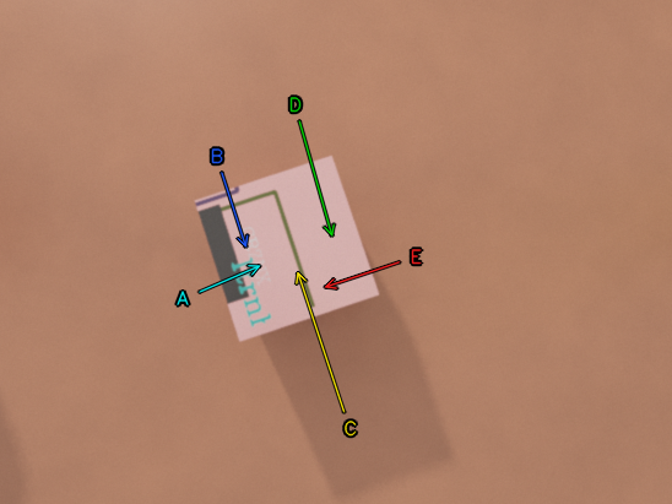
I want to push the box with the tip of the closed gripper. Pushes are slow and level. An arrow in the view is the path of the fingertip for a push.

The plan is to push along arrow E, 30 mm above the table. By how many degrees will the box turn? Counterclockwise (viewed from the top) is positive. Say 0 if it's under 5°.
-17
